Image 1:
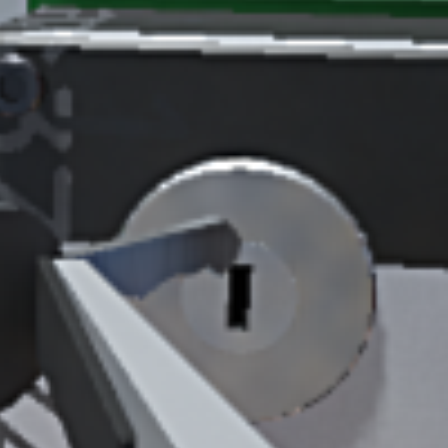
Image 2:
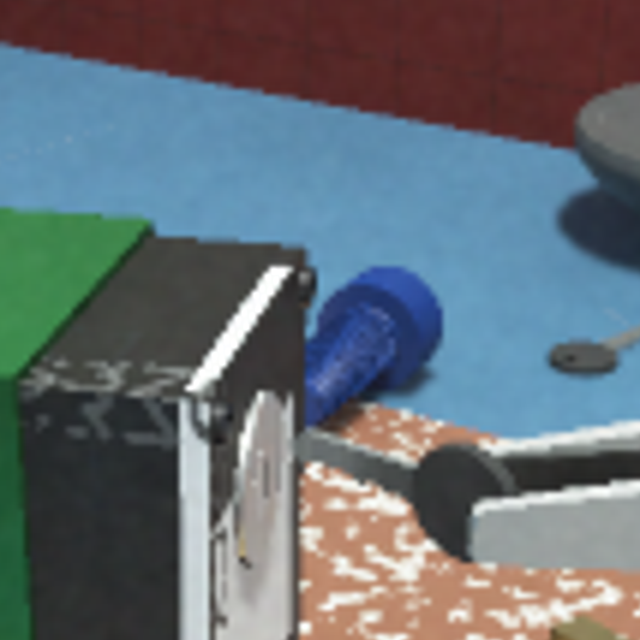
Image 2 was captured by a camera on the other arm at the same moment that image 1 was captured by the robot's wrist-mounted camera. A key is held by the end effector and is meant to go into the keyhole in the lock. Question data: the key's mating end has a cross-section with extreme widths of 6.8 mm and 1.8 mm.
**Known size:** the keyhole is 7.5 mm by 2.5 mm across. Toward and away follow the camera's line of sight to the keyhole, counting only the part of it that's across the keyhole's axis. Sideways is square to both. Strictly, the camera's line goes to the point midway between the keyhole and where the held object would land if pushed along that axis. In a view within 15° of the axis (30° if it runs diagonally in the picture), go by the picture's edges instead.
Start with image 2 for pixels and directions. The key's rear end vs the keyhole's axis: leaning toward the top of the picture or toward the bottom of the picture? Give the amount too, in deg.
11° down

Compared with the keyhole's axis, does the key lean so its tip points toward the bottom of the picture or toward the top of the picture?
Up

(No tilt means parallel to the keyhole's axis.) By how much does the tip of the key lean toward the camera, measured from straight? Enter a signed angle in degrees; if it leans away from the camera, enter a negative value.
-28°

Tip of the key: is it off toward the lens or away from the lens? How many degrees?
Away from the lens, 28°

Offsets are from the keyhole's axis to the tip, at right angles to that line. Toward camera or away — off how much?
3.4 mm toward the camera.

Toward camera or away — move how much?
3.4 mm away from the camera.
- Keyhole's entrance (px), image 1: [239, 297]
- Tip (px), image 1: [234, 245]
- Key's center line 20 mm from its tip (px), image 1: [101, 281]
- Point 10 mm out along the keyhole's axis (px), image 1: [224, 328]
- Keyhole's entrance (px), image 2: [263, 480]
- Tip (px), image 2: [293, 444]
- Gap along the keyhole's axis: 5.0 mm
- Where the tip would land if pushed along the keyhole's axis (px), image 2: [263, 441]
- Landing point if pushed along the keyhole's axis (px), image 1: [240, 232]

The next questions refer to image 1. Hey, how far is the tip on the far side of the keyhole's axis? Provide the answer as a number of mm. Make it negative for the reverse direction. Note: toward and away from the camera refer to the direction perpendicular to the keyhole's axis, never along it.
-6.7

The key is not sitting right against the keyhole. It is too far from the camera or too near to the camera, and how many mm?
Too near to the camera, by 6.7 mm.
